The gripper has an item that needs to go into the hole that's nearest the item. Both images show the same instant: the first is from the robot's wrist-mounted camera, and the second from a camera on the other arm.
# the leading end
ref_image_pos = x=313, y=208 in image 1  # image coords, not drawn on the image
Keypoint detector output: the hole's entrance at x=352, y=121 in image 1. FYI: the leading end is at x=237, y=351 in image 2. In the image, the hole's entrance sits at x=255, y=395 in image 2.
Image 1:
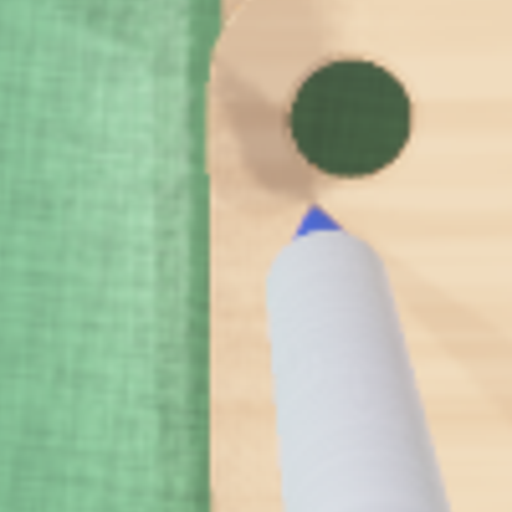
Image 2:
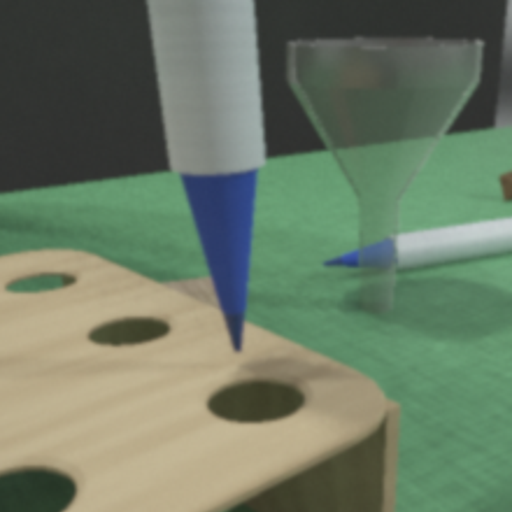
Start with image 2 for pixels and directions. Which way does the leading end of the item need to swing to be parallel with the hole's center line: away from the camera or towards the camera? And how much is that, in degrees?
1° away

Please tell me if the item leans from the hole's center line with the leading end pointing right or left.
Right

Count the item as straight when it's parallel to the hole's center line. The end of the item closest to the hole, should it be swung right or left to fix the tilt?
It should be swung left.

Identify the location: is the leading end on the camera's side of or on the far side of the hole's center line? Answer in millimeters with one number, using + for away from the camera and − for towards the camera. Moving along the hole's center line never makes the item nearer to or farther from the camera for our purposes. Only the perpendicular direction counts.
11.5

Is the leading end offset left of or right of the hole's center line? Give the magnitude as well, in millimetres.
2.4 mm left

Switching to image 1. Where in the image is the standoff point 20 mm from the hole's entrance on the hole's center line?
x=361, y=161

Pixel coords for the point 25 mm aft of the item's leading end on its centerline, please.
x=325, y=274

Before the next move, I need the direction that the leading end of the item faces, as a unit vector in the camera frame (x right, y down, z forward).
[-0.02, -0.33, 0.94]

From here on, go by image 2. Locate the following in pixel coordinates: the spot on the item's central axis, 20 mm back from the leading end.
x=225, y=231

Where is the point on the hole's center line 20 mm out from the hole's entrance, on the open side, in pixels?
x=247, y=270

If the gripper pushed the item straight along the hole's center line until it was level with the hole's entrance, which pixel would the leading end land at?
x=238, y=365

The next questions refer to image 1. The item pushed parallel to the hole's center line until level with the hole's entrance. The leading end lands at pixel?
x=313, y=202

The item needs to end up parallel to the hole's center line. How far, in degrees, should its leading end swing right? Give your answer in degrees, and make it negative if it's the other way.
1

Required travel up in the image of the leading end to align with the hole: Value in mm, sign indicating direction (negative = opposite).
10.7

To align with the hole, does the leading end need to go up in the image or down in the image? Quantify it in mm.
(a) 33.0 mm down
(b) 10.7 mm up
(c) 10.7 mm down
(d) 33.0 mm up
b
